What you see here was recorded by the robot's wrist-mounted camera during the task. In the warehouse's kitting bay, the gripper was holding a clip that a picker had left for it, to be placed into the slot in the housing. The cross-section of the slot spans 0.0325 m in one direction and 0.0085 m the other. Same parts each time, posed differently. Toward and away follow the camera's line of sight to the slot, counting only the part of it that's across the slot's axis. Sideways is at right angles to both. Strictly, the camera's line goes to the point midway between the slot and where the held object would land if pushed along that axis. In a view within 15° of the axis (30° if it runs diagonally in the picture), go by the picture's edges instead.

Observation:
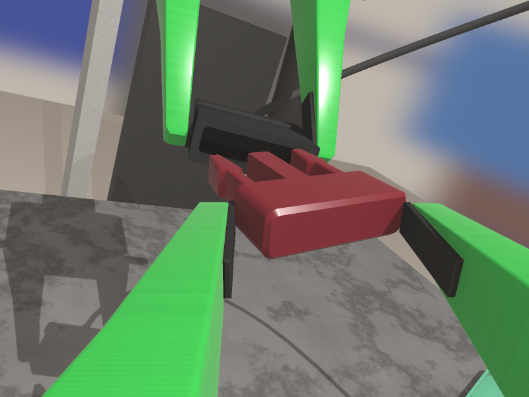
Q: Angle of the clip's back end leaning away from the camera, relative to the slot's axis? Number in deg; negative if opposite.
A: 13.7
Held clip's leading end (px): (256, 164)
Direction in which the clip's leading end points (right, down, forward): [-0.46, -0.38, 0.80]

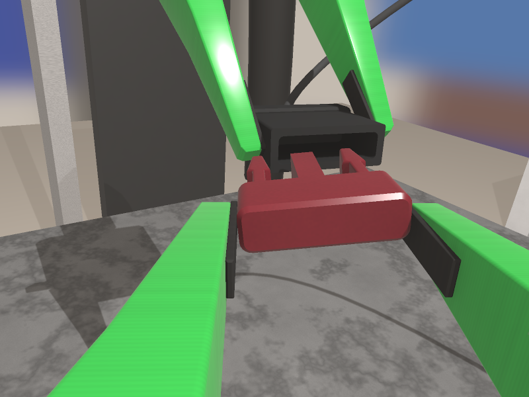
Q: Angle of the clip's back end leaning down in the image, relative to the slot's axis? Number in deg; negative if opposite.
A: 1.2
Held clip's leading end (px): (301, 165)
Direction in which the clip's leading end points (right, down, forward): [-0.04, -0.39, 0.92]

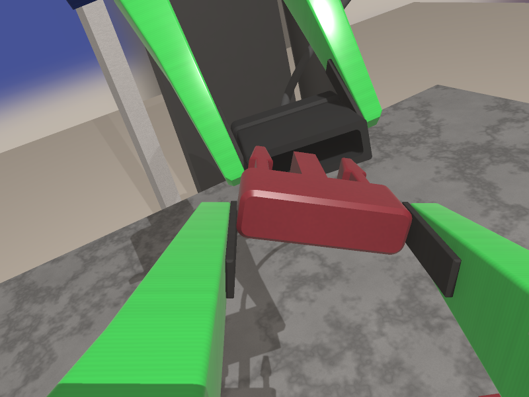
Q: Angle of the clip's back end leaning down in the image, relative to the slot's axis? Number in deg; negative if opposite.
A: -3.7
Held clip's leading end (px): (301, 165)
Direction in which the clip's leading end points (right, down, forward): [-0.04, -0.39, 0.92]

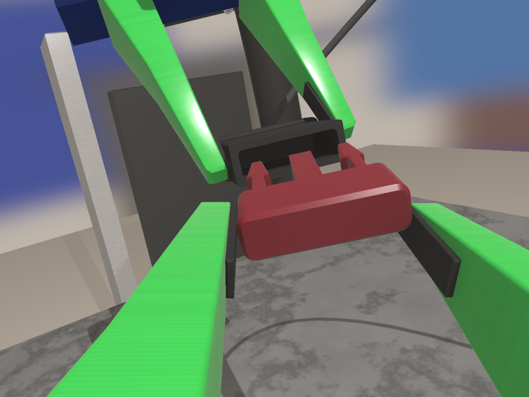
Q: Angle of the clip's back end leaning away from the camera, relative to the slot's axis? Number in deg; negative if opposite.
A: -7.4
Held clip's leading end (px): (301, 165)
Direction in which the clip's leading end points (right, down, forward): [-0.04, -0.39, 0.92]

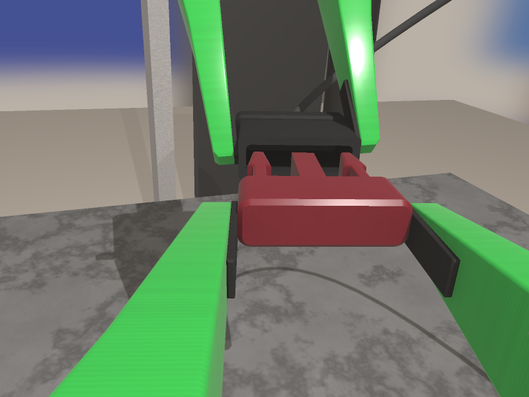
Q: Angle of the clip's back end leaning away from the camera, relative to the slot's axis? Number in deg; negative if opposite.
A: 0.0
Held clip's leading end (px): (301, 165)
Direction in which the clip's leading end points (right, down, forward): [-0.04, -0.39, 0.92]

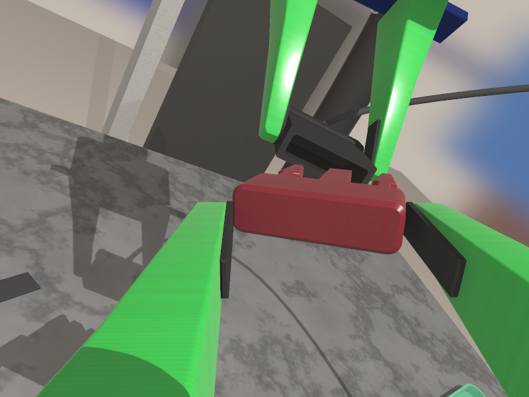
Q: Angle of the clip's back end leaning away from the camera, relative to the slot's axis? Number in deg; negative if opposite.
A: -18.0
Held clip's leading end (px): (339, 182)
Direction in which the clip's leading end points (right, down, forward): [0.31, -0.23, 0.92]

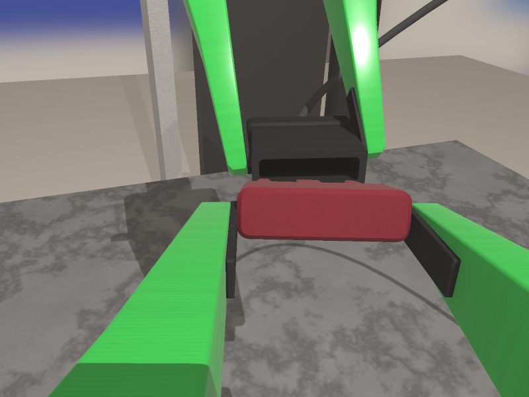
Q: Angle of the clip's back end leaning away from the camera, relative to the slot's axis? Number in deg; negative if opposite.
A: -19.8
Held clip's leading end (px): (306, 192)
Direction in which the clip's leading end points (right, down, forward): [0.01, -0.14, 0.99]

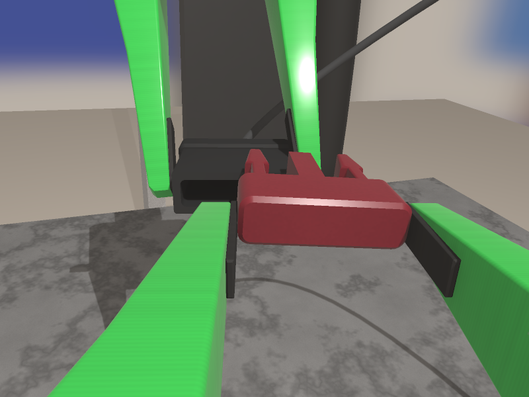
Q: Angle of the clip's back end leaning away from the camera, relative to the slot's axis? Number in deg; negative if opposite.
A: 0.3
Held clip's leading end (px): (297, 164)
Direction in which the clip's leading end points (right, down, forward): [-0.07, -0.39, 0.92]
